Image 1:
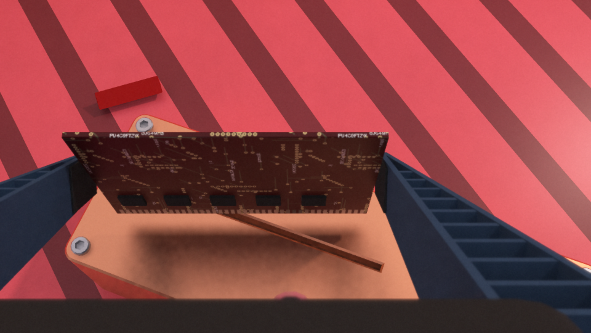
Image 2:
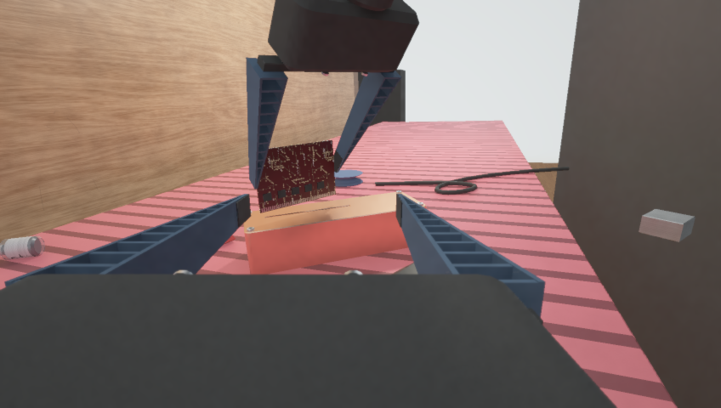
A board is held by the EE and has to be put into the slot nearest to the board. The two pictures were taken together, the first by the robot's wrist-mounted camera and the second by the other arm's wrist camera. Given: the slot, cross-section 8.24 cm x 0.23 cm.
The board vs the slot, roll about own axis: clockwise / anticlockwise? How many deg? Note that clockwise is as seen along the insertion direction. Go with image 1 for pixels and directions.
20° anticlockwise

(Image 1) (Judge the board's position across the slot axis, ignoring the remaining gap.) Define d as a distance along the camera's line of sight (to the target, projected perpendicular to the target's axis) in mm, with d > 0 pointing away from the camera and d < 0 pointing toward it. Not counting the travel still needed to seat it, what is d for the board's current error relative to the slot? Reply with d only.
3.1

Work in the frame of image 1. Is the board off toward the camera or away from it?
away
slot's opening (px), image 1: (265, 226)
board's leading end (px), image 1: (242, 211)
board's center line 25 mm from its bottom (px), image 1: (235, 182)
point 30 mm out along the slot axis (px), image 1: (261, 193)
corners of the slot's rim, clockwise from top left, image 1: (161, 185), (378, 262), (376, 269), (158, 190)
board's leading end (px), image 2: (300, 203)
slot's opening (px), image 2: (308, 211)
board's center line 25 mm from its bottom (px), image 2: (298, 177)
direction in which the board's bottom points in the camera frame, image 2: [0.04, 0.96, 0.29]
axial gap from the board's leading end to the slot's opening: 9.4 mm
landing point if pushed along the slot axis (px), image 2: (301, 212)
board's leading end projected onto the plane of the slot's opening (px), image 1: (244, 221)
